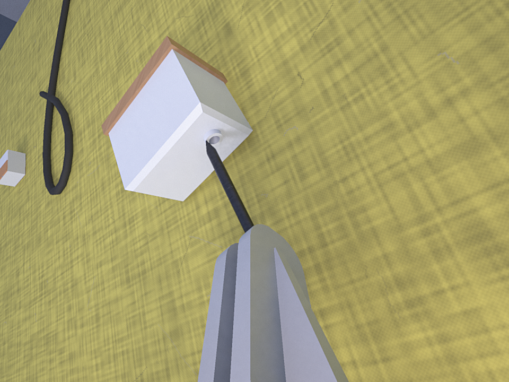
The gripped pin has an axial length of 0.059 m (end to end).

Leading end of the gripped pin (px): (206, 140)
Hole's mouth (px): (214, 140)
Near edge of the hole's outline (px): (212, 136)
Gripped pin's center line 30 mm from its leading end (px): (238, 207)
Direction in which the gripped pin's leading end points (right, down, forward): [-0.41, -0.77, 0.49]
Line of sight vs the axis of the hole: 50°
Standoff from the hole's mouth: 0 mm
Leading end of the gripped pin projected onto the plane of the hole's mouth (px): (205, 140)
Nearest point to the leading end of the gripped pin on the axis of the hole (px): (214, 140)

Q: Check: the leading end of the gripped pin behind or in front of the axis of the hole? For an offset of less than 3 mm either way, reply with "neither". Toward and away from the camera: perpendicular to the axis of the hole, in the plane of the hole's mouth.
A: neither

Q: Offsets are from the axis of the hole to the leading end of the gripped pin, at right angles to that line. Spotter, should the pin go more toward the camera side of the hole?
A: No

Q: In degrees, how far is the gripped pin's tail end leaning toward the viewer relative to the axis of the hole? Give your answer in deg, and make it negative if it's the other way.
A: 0
